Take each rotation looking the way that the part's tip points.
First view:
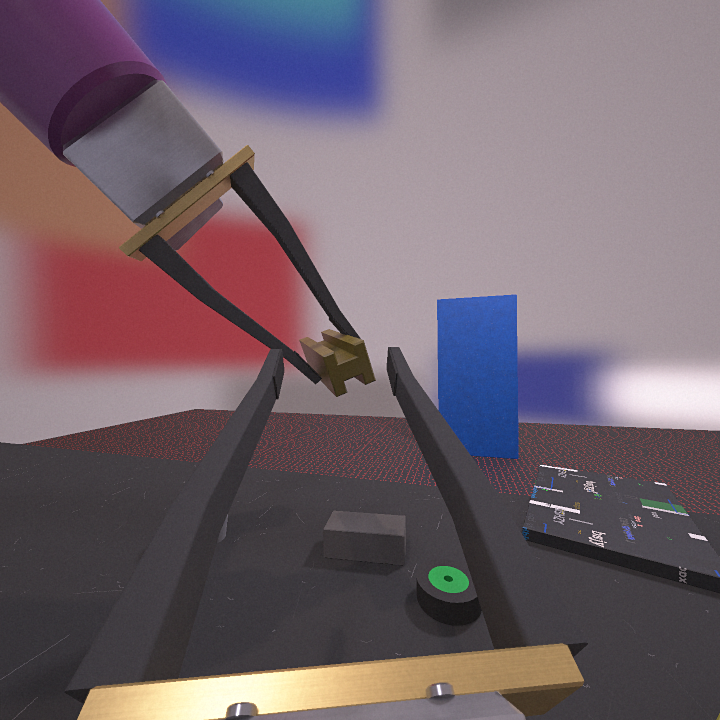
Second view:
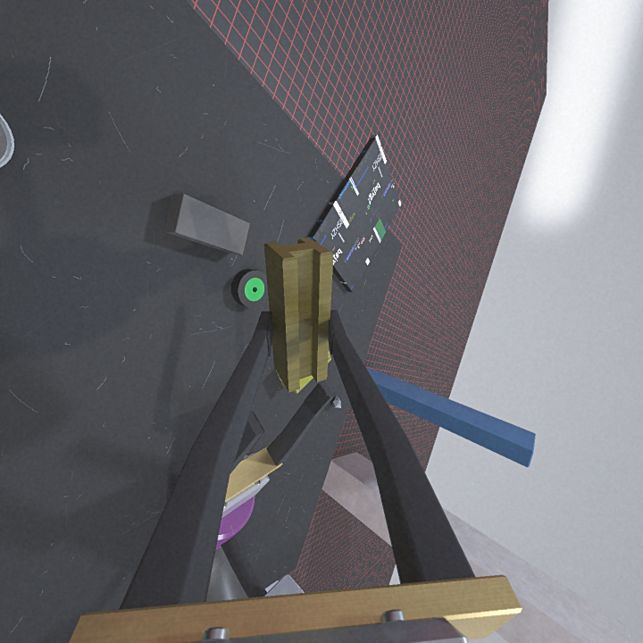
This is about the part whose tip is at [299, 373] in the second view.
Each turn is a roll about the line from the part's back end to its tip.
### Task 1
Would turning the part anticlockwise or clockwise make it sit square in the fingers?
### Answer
clockwise
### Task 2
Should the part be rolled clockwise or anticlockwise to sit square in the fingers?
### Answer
clockwise
